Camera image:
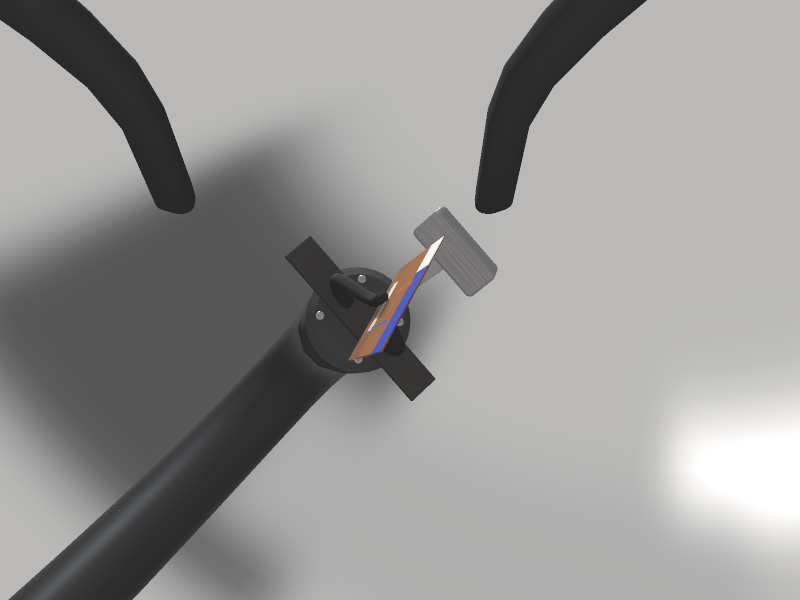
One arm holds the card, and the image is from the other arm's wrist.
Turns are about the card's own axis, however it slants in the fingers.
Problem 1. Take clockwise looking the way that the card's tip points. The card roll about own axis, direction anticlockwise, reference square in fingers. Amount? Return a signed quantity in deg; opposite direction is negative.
-18.6

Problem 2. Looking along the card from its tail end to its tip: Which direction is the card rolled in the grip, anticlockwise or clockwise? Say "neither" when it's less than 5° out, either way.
clockwise
